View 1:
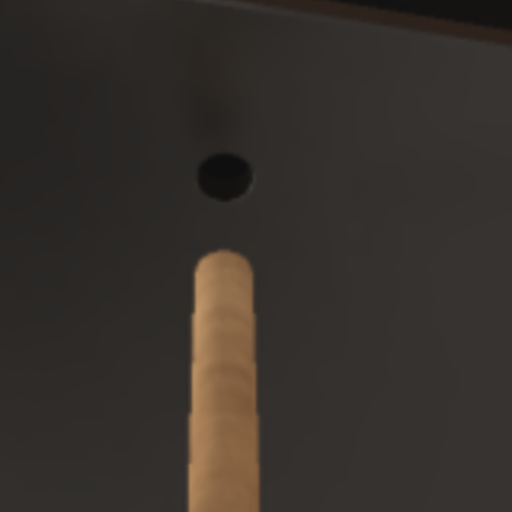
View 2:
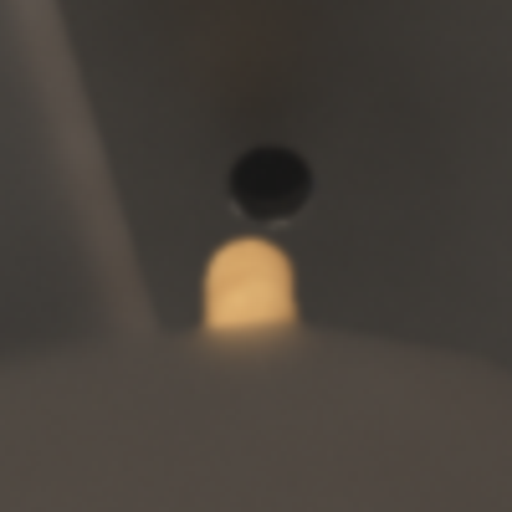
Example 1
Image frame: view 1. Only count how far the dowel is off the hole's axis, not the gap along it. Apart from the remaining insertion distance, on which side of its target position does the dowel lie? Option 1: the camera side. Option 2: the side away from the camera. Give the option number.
2

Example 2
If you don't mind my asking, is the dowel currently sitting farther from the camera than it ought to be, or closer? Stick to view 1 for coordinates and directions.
farther
